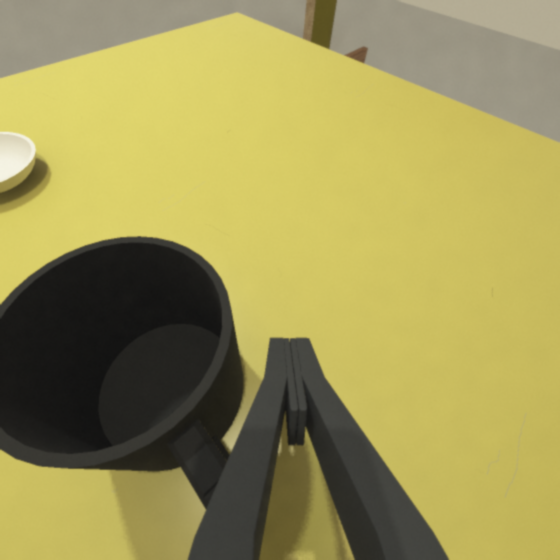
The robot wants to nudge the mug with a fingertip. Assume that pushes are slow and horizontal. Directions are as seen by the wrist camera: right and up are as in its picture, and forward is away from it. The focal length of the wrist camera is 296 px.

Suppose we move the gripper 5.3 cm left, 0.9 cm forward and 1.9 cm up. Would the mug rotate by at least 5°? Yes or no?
Yes

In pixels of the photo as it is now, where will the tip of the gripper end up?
[166, 304]

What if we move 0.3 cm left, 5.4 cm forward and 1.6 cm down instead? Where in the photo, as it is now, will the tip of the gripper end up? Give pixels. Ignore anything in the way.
[281, 356]

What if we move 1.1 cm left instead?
[261, 352]

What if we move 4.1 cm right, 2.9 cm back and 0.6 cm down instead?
[422, 395]

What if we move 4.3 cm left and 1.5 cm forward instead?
[194, 344]

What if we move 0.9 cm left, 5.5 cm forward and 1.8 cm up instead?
[270, 299]

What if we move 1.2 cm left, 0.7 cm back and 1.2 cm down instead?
[259, 388]

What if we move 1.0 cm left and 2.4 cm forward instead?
[267, 341]

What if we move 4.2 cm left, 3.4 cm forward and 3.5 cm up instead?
[207, 269]
